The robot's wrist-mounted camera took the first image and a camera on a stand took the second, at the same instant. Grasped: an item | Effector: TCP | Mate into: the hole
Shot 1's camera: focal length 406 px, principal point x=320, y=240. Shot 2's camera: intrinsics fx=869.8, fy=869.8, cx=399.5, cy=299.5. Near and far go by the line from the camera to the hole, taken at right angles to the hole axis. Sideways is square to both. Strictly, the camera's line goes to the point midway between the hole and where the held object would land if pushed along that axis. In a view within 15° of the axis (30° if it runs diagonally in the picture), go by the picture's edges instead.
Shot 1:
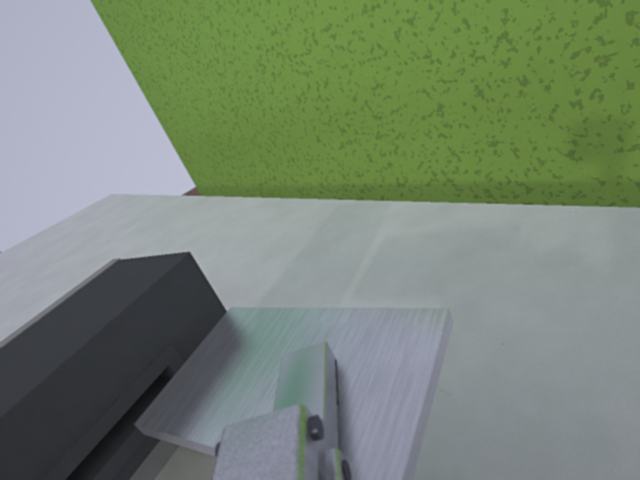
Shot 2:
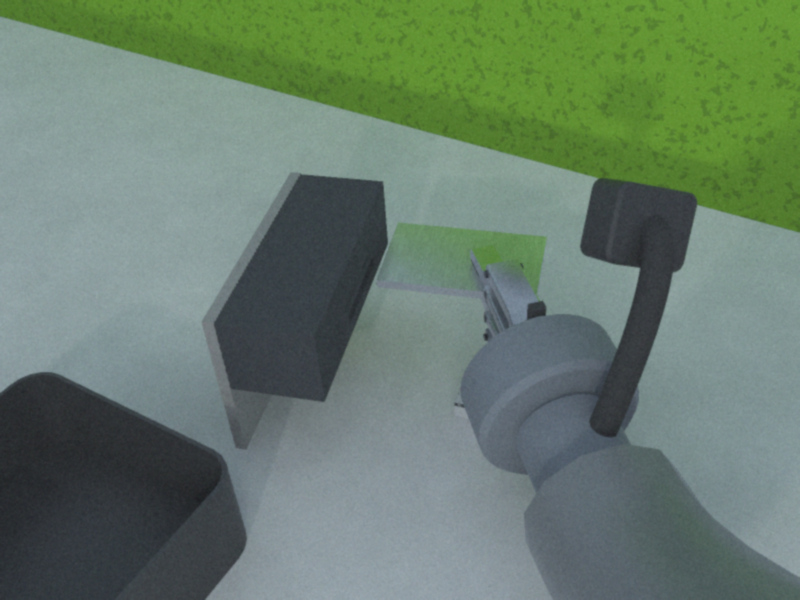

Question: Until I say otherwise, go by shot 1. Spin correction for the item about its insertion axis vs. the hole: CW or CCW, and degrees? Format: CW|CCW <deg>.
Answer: CW 2
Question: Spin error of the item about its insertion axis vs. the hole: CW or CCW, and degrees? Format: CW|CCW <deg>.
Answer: CCW 2
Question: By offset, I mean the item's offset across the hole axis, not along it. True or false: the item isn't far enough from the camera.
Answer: False
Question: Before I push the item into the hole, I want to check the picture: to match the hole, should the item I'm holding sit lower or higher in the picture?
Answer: lower
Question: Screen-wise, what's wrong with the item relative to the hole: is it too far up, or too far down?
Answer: It's too far up on the screen.
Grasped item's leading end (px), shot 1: x=192, y=363
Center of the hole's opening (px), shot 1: x=114, y=439
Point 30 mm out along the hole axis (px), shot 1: x=169, y=458
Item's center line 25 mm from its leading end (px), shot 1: x=238, y=369
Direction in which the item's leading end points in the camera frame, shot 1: [-0.82, 0.09, 0.56]
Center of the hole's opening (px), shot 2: x=362, y=287
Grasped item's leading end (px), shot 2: x=387, y=253
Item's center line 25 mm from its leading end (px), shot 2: x=428, y=257
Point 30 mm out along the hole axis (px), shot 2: x=412, y=293
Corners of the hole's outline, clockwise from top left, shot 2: x=374, y=252, x=375, y=262, x=349, y=325, x=348, y=315
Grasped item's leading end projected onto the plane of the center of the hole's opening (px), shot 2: x=376, y=252
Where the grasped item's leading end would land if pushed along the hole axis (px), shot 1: x=180, y=361
